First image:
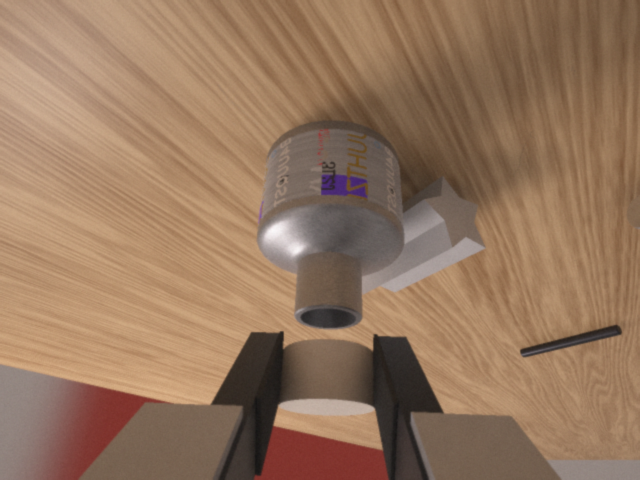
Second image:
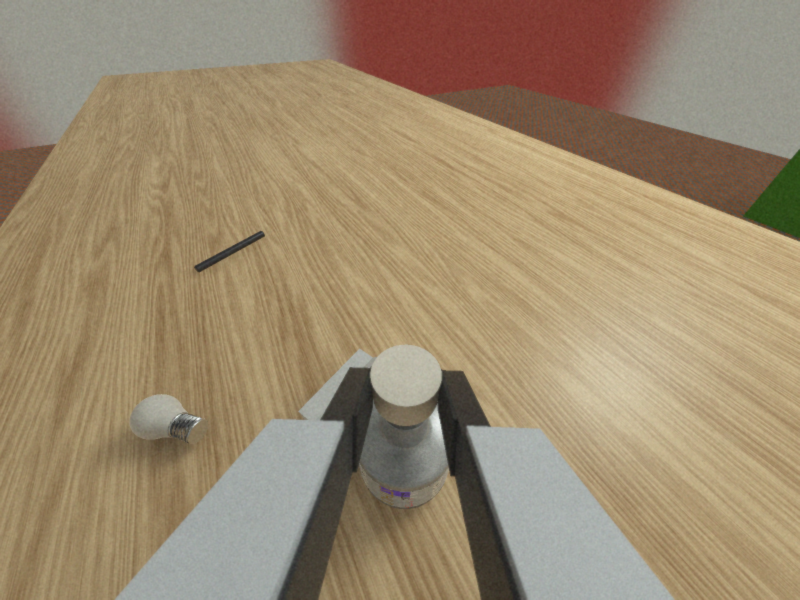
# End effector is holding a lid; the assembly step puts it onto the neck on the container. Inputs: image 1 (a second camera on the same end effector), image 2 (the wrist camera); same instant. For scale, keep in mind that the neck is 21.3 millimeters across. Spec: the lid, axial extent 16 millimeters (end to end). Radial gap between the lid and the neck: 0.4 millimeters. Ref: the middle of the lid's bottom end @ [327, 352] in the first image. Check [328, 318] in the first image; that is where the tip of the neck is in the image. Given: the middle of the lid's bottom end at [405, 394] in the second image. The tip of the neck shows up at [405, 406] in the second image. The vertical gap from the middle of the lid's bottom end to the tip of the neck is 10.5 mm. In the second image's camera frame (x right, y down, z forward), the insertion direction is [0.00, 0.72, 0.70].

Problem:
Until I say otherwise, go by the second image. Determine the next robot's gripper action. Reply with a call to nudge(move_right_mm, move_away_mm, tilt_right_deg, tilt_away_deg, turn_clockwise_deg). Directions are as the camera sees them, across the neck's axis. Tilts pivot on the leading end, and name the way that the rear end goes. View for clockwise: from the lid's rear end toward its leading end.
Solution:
nudge(0.2, 0.0, 0, 0, 0)
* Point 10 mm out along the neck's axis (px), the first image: [327, 350]
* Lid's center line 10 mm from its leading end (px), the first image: [327, 386]
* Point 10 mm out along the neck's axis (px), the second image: [406, 394]
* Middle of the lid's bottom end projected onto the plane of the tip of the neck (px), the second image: [405, 406]
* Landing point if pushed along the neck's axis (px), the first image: [328, 318]
